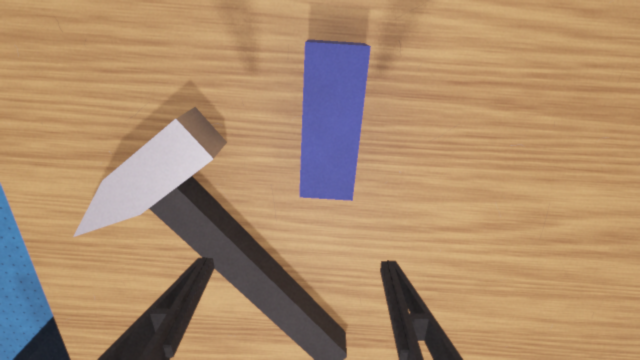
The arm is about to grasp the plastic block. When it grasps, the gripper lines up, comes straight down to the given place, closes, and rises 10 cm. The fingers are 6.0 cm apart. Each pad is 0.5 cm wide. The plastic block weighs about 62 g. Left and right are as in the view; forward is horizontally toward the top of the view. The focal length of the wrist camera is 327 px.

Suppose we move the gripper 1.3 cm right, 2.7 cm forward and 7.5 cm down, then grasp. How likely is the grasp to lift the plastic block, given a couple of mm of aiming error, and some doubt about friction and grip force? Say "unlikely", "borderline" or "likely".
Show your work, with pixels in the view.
Open fingertips: [275, 129] and [387, 130]
Their height above the table: 2.2 cm
Way in: clear.
The fingers overlap it by 0.6 cm from their tips.
Width at the pads: 3.0 cm
Once gripped, the pads press on it head-on.
Weight: about 62 g
Center of mass: [331, 122], 0.2 cm horizontally from the middle of where it's gripped
The pads can hold that.
Answer: likely
